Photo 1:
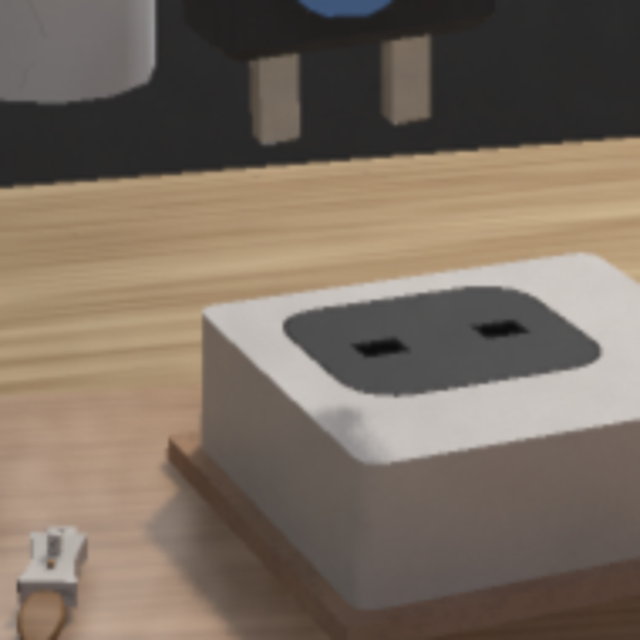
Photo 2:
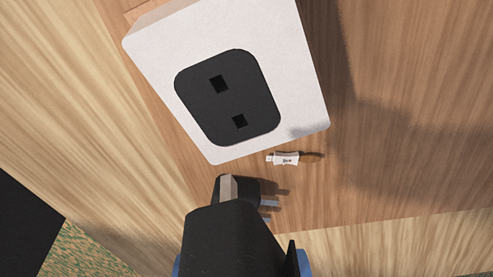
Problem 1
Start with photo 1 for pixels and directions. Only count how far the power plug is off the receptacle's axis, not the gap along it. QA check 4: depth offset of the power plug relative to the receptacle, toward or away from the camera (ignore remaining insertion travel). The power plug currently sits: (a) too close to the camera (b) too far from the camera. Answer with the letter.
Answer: a

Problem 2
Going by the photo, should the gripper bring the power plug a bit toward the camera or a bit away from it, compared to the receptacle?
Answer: A bit away from the camera, 4.6 mm.

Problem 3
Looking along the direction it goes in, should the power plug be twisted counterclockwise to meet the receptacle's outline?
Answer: Yes.

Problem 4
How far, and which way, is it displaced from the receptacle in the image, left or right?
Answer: 17.3 mm left

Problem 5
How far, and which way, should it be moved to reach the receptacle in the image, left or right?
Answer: 17.3 mm right

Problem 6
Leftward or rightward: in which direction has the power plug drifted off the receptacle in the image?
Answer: Leftward

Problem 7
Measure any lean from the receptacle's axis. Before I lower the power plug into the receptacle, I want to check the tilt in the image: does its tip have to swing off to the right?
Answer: No
